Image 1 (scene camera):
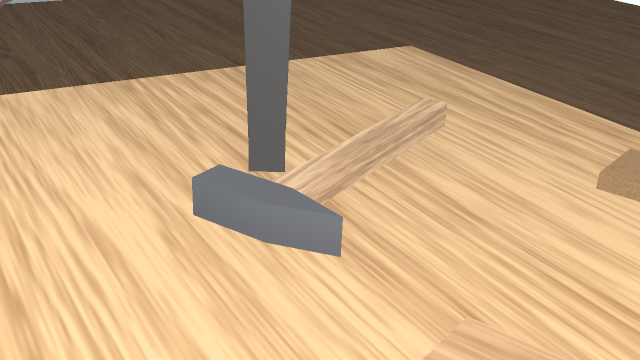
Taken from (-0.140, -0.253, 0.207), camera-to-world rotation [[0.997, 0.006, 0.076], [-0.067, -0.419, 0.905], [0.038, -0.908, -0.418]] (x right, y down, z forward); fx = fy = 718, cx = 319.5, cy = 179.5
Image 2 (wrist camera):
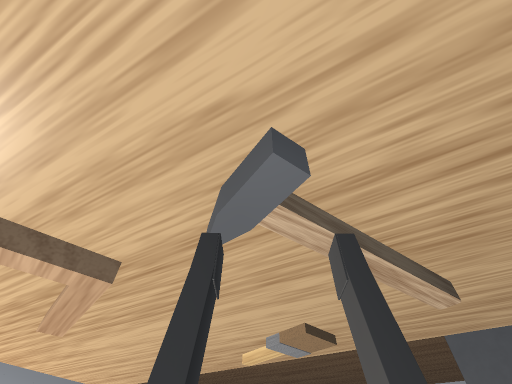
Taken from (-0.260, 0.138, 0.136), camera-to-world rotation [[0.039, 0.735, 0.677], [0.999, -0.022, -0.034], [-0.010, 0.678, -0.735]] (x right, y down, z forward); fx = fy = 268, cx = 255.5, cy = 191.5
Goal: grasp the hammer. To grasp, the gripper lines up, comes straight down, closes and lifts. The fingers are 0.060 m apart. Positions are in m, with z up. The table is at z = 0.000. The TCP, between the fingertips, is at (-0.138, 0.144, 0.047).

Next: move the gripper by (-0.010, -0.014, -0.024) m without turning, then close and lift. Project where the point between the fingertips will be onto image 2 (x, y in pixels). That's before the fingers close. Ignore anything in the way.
(251, 200)

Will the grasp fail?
No
